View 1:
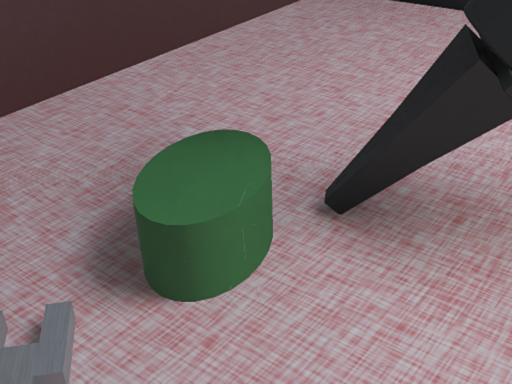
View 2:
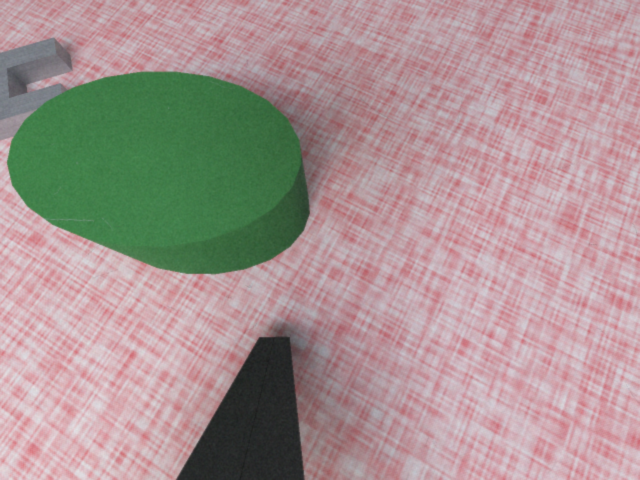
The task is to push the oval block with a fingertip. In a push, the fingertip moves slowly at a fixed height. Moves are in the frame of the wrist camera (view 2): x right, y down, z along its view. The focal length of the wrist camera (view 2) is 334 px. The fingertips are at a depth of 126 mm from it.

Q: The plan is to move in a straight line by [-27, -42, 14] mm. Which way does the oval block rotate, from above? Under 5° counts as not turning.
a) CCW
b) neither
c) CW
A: b
